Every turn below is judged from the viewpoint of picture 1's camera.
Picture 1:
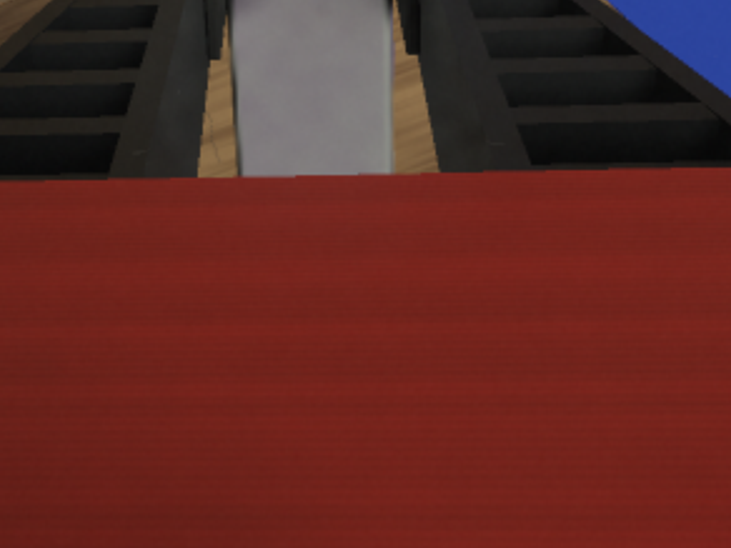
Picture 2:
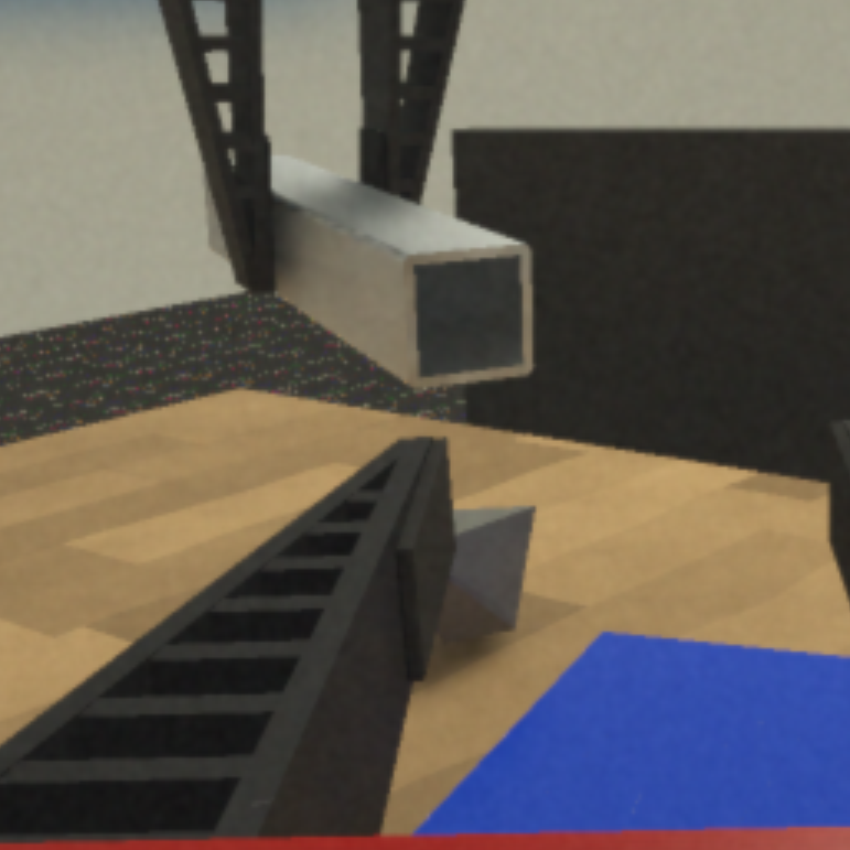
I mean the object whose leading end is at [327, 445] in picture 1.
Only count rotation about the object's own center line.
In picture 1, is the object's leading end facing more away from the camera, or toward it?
Away
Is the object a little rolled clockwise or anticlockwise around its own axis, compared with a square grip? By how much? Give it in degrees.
2° clockwise
